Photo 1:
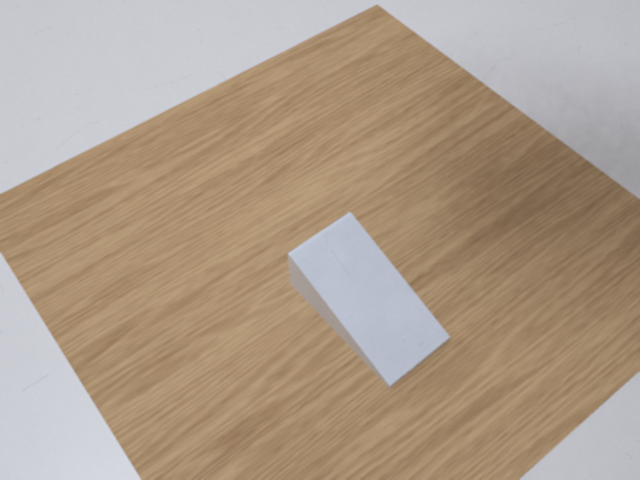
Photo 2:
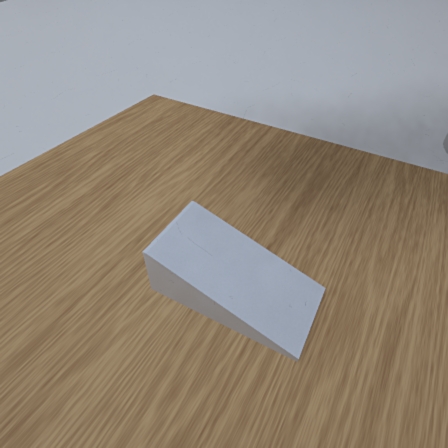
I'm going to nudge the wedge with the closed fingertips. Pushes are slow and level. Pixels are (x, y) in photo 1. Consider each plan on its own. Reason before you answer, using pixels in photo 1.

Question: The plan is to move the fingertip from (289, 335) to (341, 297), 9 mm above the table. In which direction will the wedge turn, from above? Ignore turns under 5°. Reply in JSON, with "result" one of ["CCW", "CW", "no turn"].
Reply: Center of mass: (354, 287)
The line of the push goes through the center of mass.
That leaves almost no lever to turn it.
Answer: {"result": "no turn"}

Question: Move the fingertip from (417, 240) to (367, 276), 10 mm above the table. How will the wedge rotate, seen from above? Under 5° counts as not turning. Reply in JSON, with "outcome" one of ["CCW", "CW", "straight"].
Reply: Center of mass: (354, 287)
Looking along the push, its line passes 1 mm right of the center of mass.
That leaves almost no lever to turn it.
Answer: {"outcome": "straight"}
